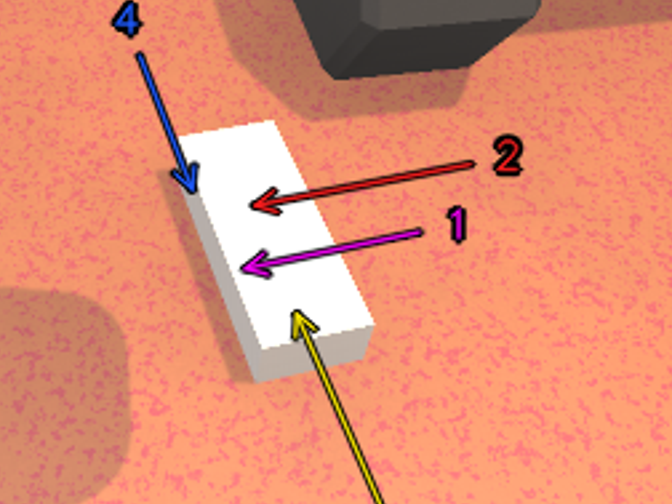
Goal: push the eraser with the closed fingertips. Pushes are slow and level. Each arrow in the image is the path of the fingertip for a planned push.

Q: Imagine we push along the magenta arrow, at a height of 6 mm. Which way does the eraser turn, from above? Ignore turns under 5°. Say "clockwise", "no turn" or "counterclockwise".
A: clockwise
